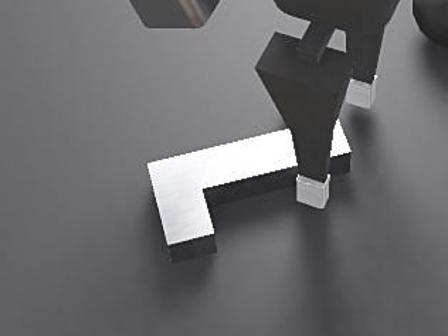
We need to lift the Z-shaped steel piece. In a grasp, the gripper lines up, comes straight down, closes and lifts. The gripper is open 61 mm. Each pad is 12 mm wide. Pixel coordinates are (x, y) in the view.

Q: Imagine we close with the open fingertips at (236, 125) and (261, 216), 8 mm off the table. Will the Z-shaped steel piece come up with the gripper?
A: Yes.
